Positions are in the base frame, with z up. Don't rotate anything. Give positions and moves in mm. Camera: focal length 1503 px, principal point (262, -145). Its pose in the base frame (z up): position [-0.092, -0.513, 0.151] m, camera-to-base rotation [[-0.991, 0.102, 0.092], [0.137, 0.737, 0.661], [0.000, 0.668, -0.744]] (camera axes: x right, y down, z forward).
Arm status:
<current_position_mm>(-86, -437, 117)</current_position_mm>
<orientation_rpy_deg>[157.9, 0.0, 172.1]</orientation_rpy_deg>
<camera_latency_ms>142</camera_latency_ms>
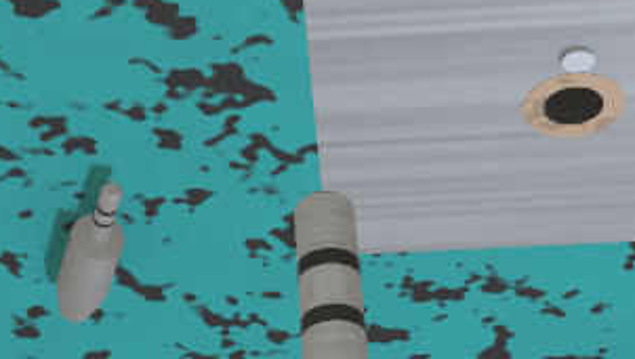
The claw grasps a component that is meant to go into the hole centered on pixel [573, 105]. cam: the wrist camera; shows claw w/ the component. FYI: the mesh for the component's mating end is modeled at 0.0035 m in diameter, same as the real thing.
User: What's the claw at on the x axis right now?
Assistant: -86

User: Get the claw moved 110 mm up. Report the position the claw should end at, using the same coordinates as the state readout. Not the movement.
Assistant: (-86, -437, 227)
